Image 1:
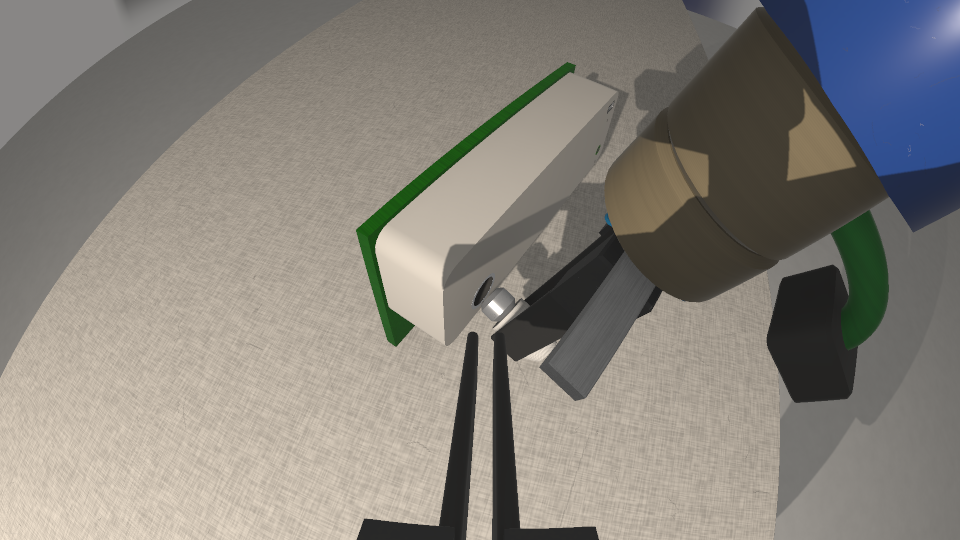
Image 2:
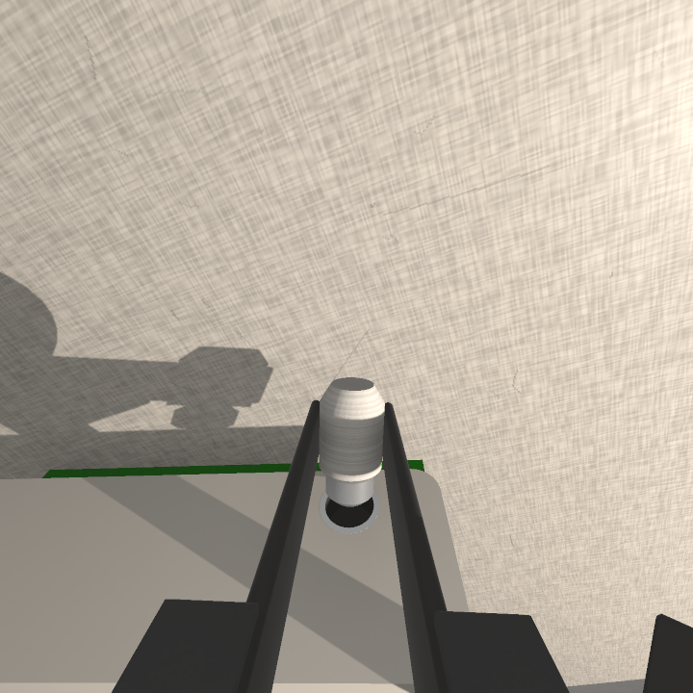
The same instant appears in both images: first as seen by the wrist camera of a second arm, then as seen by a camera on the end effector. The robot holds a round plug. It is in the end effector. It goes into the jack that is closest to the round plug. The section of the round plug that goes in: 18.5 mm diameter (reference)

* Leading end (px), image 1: [489, 296]
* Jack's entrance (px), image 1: [483, 291]
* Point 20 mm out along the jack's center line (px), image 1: [513, 309]
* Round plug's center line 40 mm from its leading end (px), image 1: [539, 344]
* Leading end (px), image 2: [349, 496]
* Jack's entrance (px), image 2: [349, 504]
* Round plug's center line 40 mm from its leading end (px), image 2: [352, 398]
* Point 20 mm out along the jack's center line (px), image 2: [346, 470]
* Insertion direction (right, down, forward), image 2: [0.06, 0.85, 0.52]
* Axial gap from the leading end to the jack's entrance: 4.0 mm
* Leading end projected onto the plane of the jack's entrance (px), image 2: [349, 502]
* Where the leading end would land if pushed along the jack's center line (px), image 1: [483, 292]
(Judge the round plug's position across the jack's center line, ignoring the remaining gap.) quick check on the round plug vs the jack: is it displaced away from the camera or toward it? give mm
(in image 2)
away from the camera, 0.9 mm
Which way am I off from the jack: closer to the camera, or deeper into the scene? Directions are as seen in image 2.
Deeper into the scene.
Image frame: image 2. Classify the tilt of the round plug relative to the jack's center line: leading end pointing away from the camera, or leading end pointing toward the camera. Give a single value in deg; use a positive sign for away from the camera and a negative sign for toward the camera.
-18
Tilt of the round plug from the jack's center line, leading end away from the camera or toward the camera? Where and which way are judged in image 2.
Toward
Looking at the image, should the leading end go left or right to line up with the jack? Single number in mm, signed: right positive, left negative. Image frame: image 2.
-0.3
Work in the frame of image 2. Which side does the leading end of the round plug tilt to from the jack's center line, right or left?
Left
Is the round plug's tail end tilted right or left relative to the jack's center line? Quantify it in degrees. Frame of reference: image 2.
Right, 6°
